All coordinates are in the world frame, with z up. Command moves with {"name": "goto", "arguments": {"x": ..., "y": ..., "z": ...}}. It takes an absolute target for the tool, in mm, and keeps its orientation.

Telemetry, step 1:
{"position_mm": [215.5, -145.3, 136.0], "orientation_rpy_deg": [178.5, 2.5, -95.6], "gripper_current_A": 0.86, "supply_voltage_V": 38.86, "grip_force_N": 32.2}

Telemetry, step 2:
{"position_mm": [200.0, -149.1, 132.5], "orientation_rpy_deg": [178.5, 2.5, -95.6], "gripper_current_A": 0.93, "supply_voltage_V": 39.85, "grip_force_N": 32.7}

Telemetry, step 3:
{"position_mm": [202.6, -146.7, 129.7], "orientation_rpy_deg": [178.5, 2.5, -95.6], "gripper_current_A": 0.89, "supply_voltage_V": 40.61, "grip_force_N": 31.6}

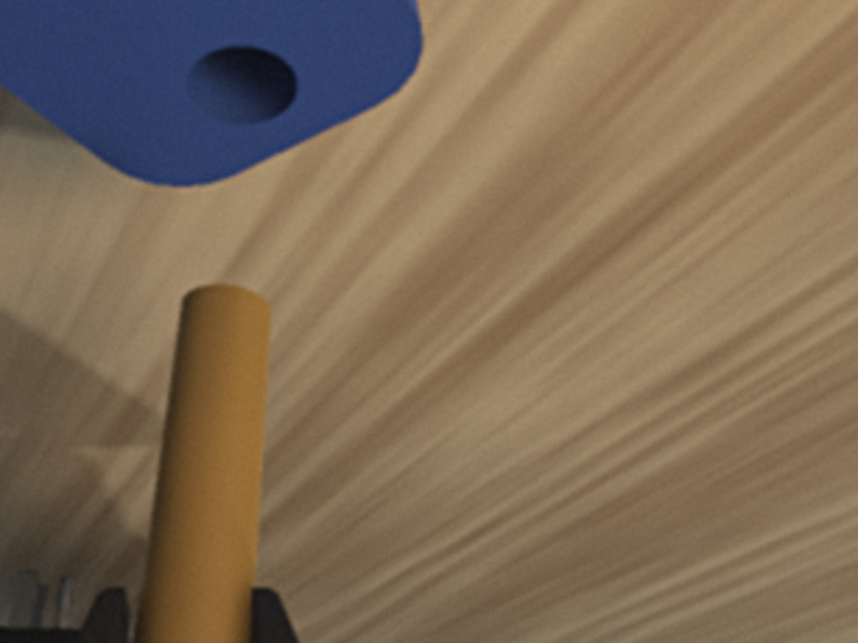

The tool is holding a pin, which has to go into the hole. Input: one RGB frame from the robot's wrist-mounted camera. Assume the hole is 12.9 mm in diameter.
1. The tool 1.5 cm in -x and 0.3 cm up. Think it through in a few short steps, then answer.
Now at [202.6, -146.7, 129.7]
Move by [-15.0, 0.0, 3.0]
x: 202.6 - 15.0 = 187.6
y: -146.7 + 0.0 = -146.7
z: 129.7 + 3.0 = 132.7
So: {"name": "goto", "arguments": {"x": 187.6, "y": -146.7, "z": 132.7}}
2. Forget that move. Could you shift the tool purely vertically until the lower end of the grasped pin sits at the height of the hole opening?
{"name": "goto", "arguments": {"x": 202.6, "y": -146.7, "z": 124.1}}
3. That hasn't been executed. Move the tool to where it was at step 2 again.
{"name": "goto", "arguments": {"x": 200.0, "y": -149.1, "z": 132.5}}
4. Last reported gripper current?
0.89 A
